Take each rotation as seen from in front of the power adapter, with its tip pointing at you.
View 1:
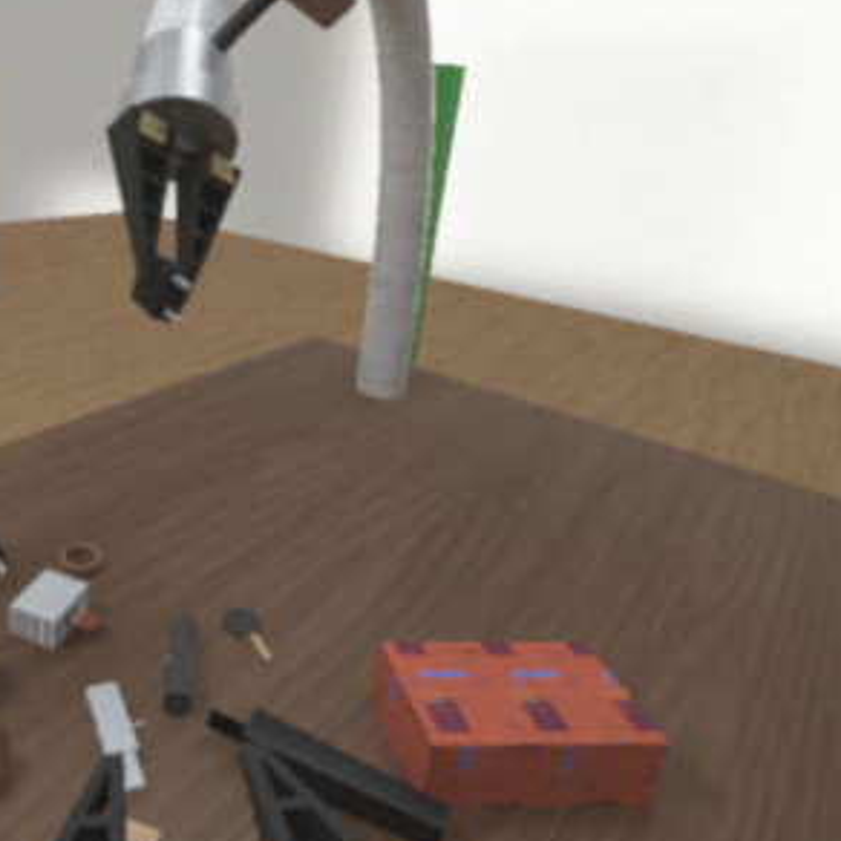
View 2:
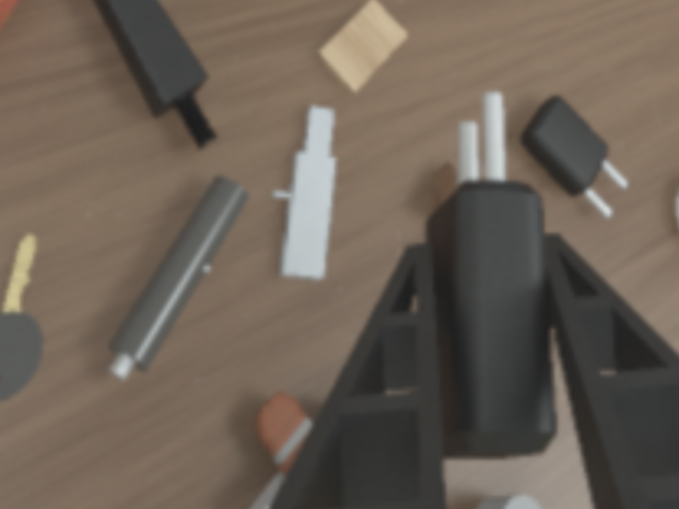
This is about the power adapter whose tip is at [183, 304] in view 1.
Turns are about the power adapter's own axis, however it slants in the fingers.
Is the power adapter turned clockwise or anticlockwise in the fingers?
Anticlockwise
